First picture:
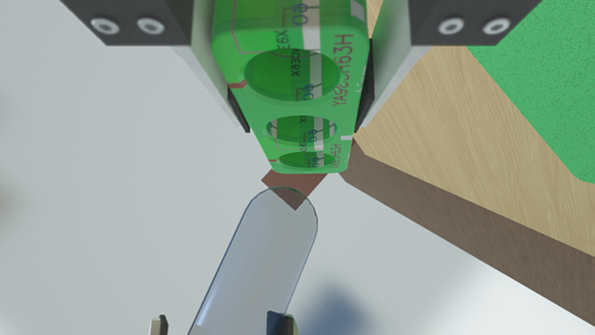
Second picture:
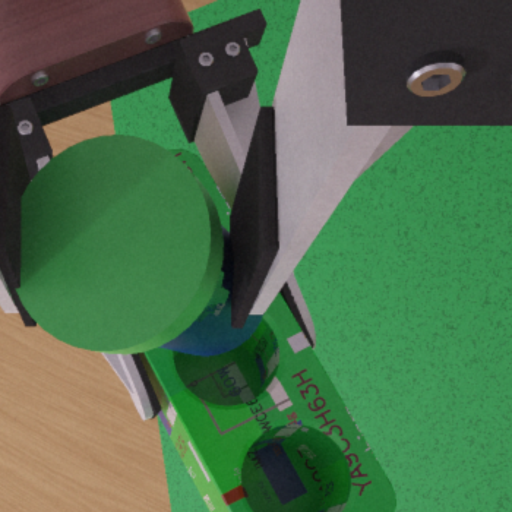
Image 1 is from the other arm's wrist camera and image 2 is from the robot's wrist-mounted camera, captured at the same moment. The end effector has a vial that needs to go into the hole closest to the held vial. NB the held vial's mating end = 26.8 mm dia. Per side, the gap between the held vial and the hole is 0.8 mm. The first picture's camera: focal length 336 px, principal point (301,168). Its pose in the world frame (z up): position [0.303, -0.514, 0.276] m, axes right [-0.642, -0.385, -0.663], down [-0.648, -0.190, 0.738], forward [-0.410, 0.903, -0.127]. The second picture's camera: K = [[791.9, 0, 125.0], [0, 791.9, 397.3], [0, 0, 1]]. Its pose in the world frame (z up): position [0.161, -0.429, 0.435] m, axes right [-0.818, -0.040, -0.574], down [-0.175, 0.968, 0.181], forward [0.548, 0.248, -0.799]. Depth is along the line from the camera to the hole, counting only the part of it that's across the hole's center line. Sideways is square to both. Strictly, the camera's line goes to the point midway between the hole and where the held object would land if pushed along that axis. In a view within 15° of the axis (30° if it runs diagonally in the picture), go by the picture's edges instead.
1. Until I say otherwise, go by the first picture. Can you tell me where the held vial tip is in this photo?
(294,190)
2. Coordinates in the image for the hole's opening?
(301,132)
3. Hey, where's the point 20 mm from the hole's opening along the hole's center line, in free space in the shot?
(301,180)
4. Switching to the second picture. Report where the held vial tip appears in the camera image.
(219,302)
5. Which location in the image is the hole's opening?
(227,352)
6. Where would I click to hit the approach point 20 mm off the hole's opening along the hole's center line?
(236,330)
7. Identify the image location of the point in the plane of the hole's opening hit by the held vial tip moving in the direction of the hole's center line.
(209,333)
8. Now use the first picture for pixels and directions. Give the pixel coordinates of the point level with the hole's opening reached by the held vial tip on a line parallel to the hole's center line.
(295,125)
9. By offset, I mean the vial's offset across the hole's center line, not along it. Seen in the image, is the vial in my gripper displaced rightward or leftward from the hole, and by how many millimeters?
Leftward, 2.3 mm
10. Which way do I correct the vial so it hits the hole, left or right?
right
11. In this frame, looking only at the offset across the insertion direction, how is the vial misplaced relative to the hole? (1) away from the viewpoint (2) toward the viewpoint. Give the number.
2
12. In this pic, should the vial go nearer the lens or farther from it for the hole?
Farther
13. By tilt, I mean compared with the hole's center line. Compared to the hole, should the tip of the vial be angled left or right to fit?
Left.
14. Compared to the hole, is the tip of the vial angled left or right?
Right.
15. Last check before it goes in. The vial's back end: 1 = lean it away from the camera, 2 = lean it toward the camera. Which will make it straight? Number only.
2
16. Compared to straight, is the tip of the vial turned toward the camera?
Yes
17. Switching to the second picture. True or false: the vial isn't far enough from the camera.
False
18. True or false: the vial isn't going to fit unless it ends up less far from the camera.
True
